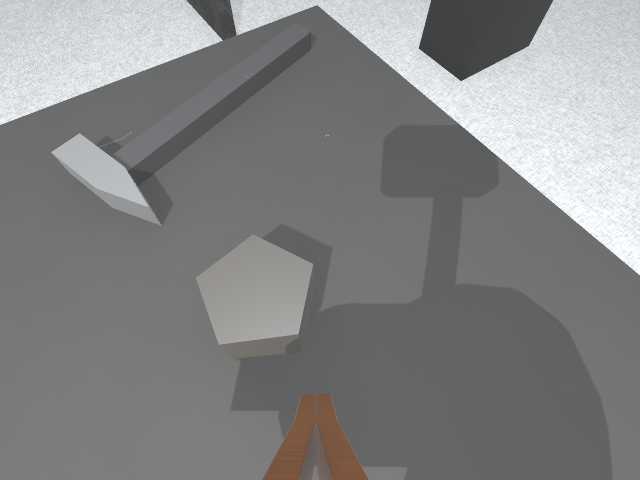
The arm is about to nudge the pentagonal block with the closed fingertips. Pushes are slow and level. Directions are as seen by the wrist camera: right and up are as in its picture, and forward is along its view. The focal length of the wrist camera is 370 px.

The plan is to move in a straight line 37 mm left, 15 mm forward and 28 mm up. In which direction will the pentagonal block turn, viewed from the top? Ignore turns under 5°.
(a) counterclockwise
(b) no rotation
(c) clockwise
c

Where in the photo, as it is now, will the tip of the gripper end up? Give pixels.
(241, 342)
